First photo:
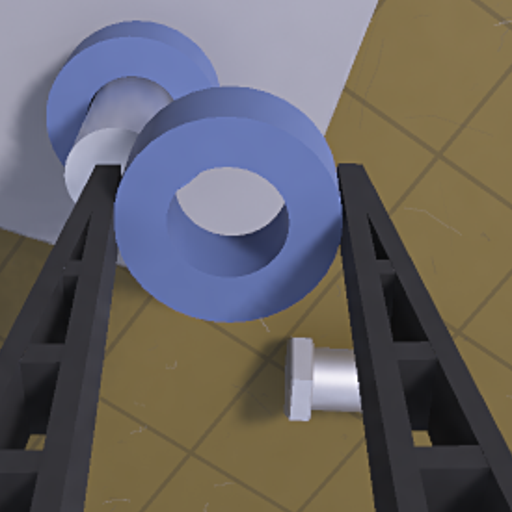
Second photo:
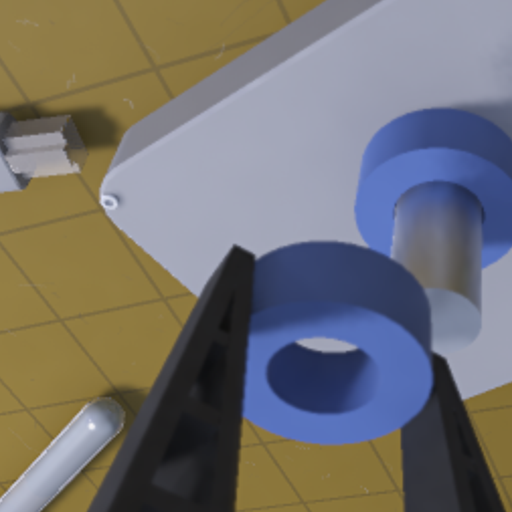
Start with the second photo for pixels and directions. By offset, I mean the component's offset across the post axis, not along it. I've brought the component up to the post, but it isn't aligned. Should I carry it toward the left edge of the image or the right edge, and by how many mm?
The right edge, 17.7 mm

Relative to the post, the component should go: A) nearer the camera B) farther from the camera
B

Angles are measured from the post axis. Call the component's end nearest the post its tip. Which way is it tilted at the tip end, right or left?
left
